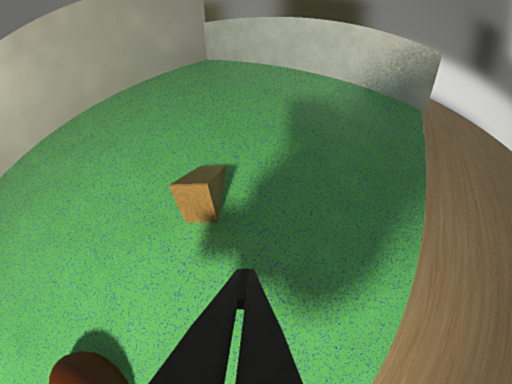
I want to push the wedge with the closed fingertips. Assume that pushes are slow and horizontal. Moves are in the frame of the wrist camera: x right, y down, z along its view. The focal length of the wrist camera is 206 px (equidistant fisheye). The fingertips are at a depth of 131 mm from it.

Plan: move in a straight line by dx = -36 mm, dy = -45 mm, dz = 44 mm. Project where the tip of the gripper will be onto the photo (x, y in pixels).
(207, 202)

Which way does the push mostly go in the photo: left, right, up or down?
up

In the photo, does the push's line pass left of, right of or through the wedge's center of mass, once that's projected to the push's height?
Through it

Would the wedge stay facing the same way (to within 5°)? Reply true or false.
true

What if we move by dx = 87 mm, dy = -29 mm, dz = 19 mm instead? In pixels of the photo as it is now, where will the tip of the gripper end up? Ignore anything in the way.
(355, 223)

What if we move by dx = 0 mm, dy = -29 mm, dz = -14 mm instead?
(243, 235)
